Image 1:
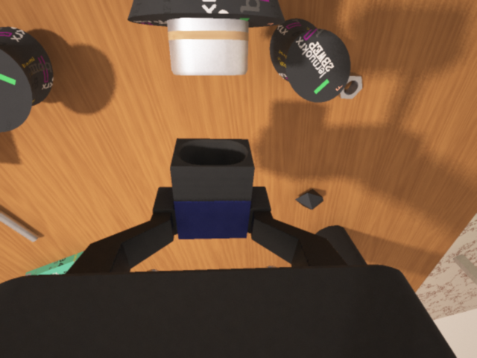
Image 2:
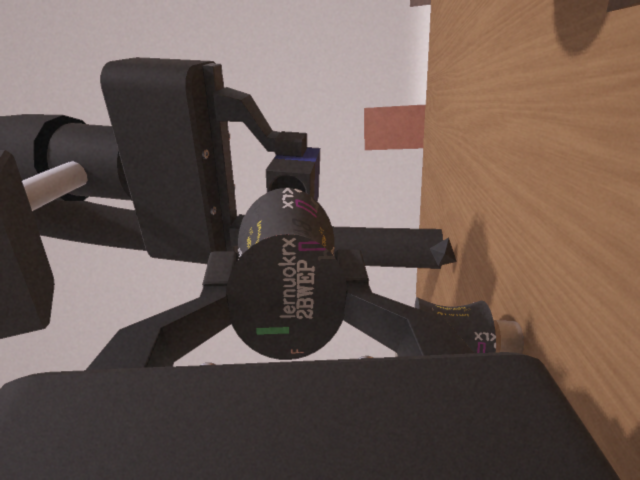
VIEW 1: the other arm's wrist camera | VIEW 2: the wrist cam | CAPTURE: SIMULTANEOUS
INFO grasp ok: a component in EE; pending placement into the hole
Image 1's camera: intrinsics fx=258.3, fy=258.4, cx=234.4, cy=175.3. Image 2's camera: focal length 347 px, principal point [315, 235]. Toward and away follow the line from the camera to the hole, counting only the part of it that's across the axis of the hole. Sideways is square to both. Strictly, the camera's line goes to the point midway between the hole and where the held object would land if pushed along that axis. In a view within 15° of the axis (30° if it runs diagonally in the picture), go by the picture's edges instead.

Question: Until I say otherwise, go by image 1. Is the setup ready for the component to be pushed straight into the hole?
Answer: No. Tilt the component's back end 12° to the near side, pivoting on its leading end. Move the component 1.0 mm right and 5.3 mm to the near side. Then push it straight in.
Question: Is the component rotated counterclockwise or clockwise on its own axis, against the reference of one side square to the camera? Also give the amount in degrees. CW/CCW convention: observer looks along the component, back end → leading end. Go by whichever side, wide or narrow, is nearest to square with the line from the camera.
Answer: Clockwise, 1°
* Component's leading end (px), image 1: [210, 74]
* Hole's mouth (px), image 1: [212, 151]
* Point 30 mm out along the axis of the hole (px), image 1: [212, 75]
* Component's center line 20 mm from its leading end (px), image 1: [207, 8]
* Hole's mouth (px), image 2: [288, 200]
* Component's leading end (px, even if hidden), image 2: [286, 228]
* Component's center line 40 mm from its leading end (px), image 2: [287, 285]
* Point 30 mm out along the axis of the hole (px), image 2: [274, 230]
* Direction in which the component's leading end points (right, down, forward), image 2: [-0.08, -0.50, 0.86]
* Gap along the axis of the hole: 28.9 mm
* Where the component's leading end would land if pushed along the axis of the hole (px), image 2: [298, 200]
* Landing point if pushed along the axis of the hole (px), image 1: [210, 144]
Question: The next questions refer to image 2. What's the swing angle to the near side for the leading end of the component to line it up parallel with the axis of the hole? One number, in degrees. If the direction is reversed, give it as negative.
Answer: 6
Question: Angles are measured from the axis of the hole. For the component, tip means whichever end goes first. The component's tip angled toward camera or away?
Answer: away
